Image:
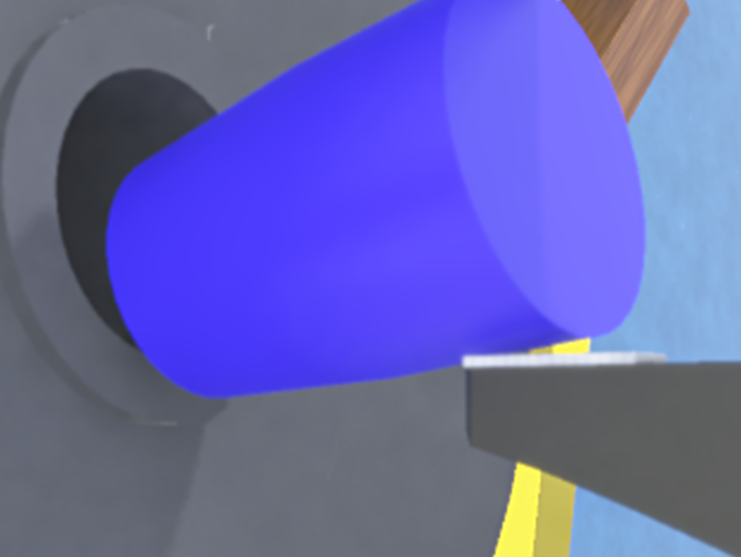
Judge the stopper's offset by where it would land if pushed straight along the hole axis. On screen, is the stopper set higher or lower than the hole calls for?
lower
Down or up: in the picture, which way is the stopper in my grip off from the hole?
down
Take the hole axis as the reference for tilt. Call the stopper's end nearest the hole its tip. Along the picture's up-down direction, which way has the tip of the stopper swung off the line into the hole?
Downward
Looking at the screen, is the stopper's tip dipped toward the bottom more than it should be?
Yes
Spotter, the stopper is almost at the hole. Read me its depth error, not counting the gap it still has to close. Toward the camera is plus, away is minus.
+2 mm
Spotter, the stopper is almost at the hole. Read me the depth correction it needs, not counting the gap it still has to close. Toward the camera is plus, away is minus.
-2 mm
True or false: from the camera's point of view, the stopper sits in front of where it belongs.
True
